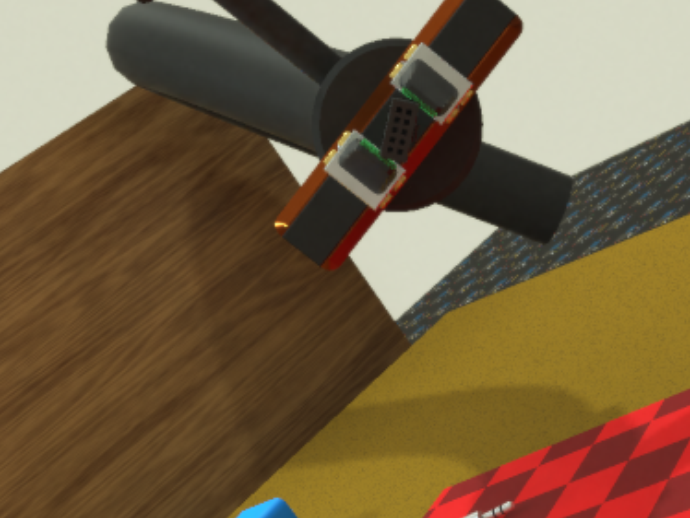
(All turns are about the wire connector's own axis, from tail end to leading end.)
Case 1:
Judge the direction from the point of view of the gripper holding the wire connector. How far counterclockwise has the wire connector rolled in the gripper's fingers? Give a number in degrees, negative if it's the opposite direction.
-25
